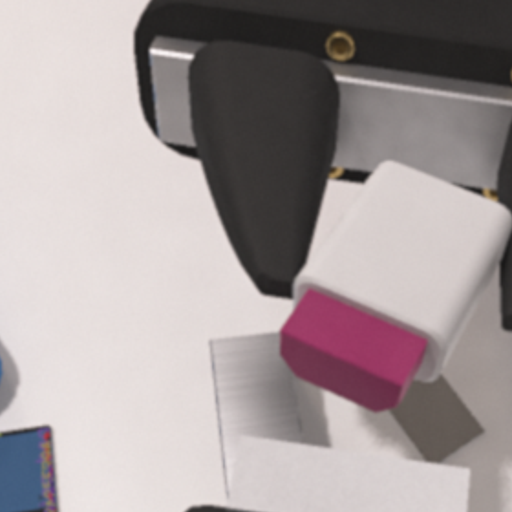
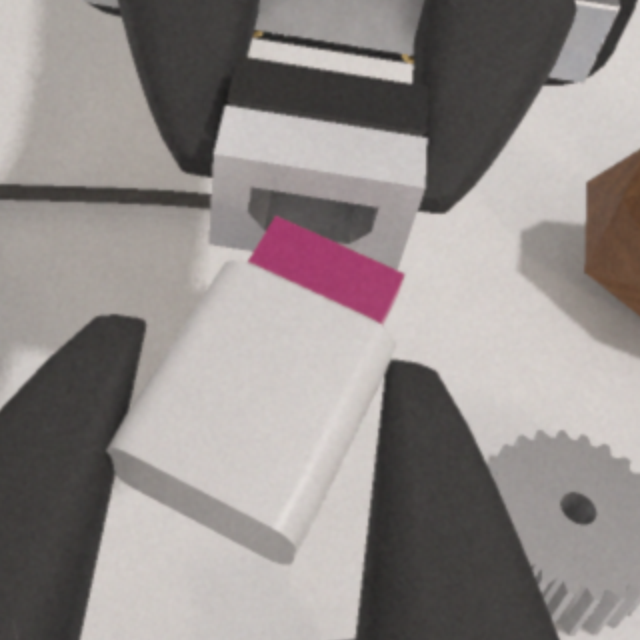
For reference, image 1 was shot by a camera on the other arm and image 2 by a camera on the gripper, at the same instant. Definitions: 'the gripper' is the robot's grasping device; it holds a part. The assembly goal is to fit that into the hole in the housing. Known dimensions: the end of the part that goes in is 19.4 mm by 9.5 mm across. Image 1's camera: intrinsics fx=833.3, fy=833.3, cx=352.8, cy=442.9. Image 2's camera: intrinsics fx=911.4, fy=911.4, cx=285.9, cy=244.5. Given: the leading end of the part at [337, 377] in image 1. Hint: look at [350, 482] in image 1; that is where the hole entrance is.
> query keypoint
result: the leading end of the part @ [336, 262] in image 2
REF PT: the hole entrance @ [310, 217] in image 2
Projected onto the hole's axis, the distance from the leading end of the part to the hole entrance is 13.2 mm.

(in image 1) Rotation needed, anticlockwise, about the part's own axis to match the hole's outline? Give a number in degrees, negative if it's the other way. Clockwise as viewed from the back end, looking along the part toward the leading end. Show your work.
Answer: Across its leading end, its midline runs from [278, 350] to [397, 404]
Matched to the hole, that would run from [278, 350] to [397, 404]
So it's rolled about 0°
So: 0
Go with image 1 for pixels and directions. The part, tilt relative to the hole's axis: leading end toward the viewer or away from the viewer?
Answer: Toward
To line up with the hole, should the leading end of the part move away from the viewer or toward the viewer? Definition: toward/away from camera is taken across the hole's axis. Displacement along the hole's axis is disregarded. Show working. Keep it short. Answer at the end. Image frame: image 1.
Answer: Image 1: leading end at [337, 377], hole at [350, 482]
Image 2: leading end at [336, 262], hole at [310, 217]
Let g be the gap along the axis, d the offset away from image 1's camera, and s the offset to the right in image 1
s ≈ -4.3 mm
In image 1 it looks 14.8 mm out along the axis: 0.92 g - 0.39 d - 0.01 s = 14.8
In image 2 it looks 5.6 mm out along the axis: 0.75 g + 0.66 d - 0.01 s = 5.6
Solving: g = 13.2 mm, d = -6.6 mm
So: Away
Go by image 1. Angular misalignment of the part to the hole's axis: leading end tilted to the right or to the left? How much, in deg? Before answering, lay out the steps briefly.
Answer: Leading end at [337, 377]
30 mm back along its center line: [419, 245]
If it were straight, that would be at [363, 217]
The difference has a component of 59.7 px to the right
At about 6.18 px/mm, that's 59.7 / 6.18 = 9.7 mm
Its back end leans asin(9.7 / 30) = 19° that way, so its leading end points to the left
So: 19° left
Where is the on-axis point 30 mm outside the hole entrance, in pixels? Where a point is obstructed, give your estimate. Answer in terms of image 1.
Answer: [375, 312]
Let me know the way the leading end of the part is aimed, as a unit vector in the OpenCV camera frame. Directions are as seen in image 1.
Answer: [-0.44, 0.75, -0.49]
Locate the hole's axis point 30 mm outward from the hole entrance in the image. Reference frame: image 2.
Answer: [287, 385]
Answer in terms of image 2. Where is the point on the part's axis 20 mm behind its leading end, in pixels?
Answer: [271, 377]
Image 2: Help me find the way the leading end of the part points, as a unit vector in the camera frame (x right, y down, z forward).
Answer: [0.44, -0.73, 0.53]
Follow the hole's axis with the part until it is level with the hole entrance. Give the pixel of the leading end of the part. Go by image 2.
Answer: [343, 193]
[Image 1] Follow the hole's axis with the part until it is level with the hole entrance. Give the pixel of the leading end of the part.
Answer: [323, 459]
